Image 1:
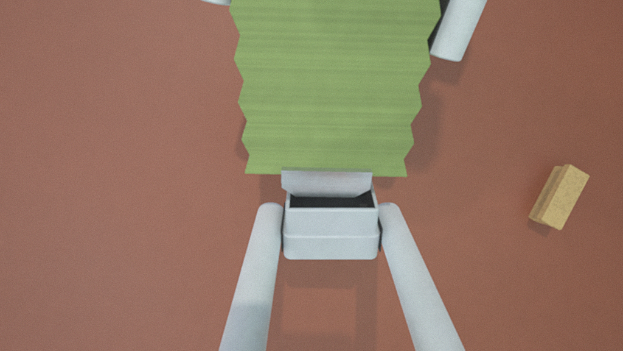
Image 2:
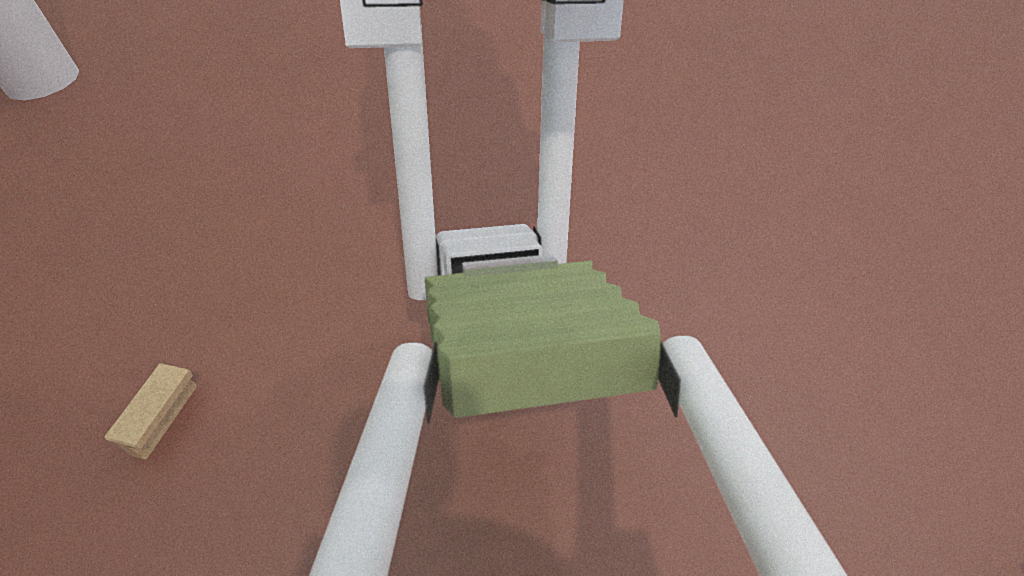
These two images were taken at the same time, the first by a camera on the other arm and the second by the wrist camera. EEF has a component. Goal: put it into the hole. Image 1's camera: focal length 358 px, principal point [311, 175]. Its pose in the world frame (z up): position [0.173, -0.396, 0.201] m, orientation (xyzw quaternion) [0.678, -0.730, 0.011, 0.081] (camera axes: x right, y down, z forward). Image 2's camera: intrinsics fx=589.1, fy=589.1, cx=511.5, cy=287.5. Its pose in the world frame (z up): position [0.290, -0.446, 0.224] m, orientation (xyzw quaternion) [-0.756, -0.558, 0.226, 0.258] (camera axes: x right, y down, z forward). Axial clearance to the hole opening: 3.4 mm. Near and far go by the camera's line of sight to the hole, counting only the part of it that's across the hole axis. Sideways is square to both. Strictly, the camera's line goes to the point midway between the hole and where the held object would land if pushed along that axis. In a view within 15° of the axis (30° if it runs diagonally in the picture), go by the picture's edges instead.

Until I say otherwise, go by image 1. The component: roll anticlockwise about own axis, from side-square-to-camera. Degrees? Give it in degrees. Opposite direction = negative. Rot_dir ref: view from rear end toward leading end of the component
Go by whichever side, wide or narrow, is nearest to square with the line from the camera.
3
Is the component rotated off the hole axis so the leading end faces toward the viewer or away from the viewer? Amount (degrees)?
away, 2°
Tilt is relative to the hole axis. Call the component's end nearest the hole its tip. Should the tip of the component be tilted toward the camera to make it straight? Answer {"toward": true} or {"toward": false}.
{"toward": true}
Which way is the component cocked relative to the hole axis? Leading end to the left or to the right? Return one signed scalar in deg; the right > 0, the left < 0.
-1
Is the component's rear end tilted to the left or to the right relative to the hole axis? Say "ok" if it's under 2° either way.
ok
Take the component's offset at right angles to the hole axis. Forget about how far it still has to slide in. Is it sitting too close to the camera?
Yes
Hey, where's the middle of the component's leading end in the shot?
[324, 185]
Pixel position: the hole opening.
[330, 190]
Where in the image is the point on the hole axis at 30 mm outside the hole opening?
[333, 121]
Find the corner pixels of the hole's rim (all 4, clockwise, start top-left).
[291, 175], [367, 175], [375, 208], [289, 208]
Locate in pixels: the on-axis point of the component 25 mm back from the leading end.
[327, 127]
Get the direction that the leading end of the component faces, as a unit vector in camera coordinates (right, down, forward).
[-0.02, 0.83, 0.56]
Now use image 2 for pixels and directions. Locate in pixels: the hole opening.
[496, 282]
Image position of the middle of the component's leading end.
[505, 282]
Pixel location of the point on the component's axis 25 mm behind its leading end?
[520, 308]
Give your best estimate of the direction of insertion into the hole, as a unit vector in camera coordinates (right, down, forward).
[-0.22, -0.36, 0.91]
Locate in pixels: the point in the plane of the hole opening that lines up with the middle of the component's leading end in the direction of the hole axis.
[503, 279]
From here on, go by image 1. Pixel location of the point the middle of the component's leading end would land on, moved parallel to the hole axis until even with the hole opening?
[324, 192]
